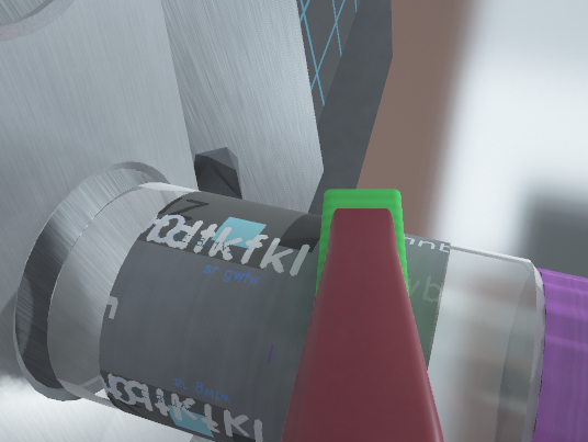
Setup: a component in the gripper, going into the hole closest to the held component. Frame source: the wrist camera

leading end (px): (131,284)
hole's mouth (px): (117,276)
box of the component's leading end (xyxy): [47, 188, 188, 386]
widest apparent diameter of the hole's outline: 234 px
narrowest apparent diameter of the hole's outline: 137 px
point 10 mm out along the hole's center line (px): (152,284)
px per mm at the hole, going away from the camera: 2.4
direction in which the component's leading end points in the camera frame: [-0.96, -0.18, 0.21]
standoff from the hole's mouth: 3 mm
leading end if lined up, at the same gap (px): (128,279)
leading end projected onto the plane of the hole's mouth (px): (120,282)

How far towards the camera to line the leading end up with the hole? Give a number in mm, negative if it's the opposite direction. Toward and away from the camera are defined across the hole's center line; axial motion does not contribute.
+2

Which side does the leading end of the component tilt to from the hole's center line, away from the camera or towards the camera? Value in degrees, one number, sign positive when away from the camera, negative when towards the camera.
+1

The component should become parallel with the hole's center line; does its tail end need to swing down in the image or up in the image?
up

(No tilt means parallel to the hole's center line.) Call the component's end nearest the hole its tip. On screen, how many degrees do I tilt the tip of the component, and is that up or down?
2°, down
